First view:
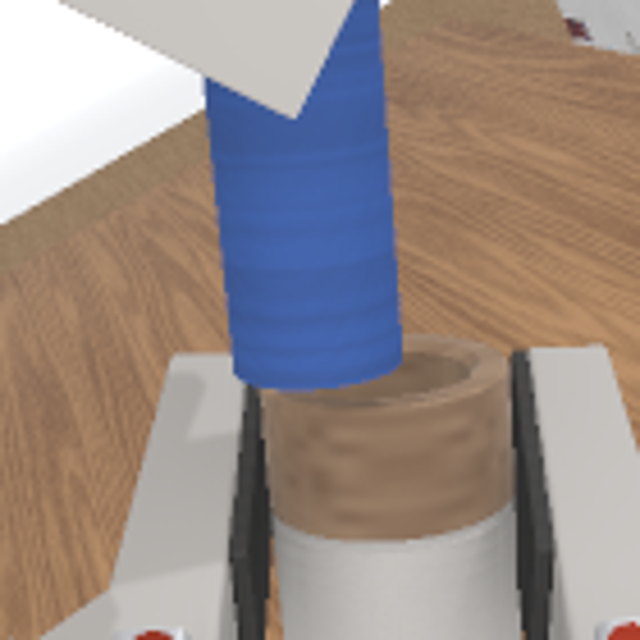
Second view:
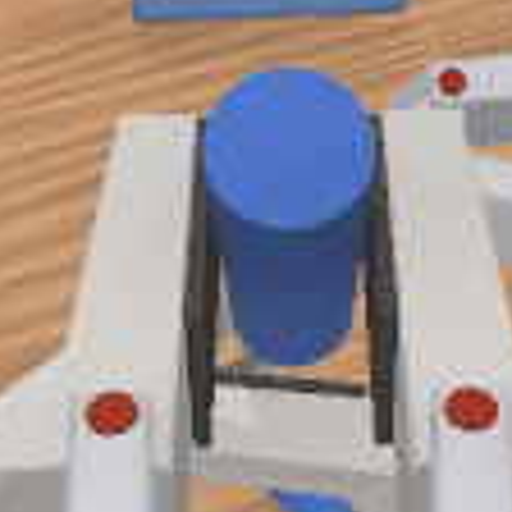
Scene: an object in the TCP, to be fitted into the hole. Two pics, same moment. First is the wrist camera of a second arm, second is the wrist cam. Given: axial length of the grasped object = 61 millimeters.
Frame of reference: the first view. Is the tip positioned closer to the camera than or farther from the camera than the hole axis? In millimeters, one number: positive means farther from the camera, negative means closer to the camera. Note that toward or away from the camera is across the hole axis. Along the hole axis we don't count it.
-13
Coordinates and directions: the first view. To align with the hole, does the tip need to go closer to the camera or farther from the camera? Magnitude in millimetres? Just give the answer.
farther, 13 mm
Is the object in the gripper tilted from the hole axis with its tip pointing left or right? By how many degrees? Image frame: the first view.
0 degrees
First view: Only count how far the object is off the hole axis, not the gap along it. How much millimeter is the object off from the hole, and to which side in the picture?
7 mm to the left
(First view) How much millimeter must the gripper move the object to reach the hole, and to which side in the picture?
7 mm to the right
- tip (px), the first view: [318, 363]
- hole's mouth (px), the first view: [383, 367]
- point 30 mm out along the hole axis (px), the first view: [362, 86]
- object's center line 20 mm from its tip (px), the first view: [300, 160]
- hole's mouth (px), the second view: [194, 274]
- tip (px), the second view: [292, 306]
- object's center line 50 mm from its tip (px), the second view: [289, 184]
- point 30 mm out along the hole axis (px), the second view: [177, 206]
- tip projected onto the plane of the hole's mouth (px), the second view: [292, 315]
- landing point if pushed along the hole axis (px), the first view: [322, 412]
